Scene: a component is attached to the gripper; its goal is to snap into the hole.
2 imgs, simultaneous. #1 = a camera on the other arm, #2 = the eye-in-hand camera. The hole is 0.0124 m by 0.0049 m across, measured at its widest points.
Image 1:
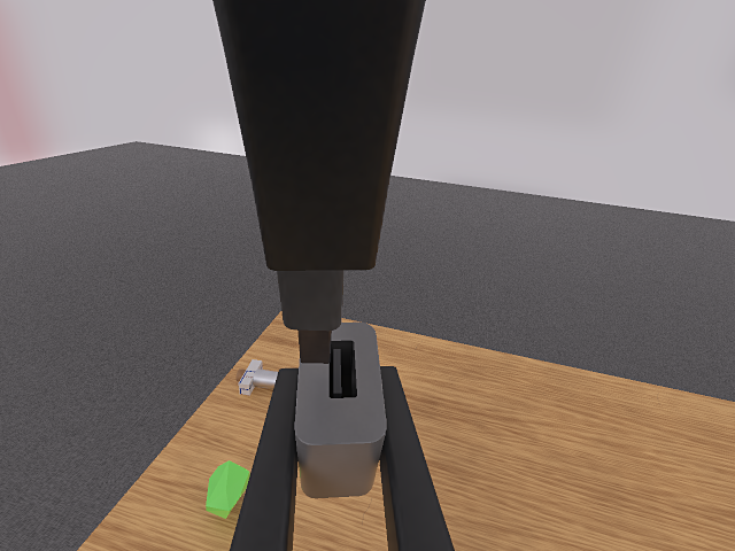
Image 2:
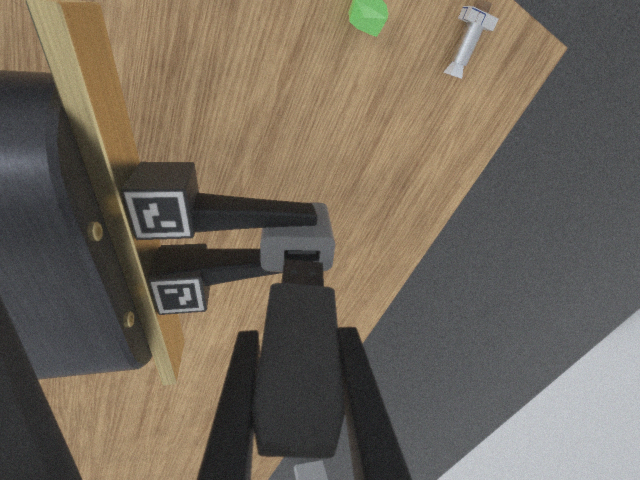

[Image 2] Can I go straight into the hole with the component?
No. Swing the component's rear end 4° right, pivoting on its tip. Turn it 3° counterclockwise, as seen from its rear end. Shift the component 0.004 m away from the camera. Then guide it straight in.
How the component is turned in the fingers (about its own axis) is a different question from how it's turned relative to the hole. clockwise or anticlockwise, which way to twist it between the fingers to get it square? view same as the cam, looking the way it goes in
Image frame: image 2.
anticlockwise
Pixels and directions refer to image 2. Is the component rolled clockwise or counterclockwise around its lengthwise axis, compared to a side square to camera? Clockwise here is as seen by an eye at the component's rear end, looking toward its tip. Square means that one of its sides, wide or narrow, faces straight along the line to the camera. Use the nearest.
clockwise
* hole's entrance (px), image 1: (342, 367)
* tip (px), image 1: (317, 332)
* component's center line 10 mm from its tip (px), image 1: (317, 291)
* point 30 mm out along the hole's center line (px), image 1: (349, 234)
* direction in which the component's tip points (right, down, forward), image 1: [-0.08, 0.70, 0.71]
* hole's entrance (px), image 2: (302, 255)
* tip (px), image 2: (302, 266)
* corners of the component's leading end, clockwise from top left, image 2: (283, 258), (323, 262), (321, 273), (283, 270)
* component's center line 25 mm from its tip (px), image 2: (300, 331)
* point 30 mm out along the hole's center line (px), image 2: (306, 324)
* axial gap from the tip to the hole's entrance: 0.011 m
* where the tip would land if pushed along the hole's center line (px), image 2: (301, 245)
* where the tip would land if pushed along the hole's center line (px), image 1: (318, 369)
